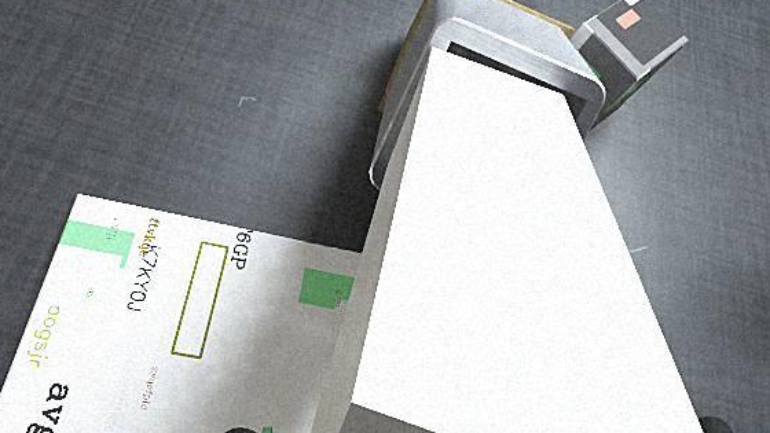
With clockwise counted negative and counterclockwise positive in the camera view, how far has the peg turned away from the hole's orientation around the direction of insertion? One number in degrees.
+4°
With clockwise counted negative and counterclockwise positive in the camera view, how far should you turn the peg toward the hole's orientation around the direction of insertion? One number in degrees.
-4°
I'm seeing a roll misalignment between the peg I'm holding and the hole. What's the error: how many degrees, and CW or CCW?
4° CCW
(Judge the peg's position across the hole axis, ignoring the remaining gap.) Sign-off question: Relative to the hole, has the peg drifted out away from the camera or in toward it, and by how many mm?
In toward the camera, 2.0 mm
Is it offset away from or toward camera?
Toward
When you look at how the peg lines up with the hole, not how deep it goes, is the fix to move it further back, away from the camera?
Yes
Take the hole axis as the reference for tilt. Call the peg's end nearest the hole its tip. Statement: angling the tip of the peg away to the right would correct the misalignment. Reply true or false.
false
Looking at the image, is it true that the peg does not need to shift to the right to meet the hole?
No
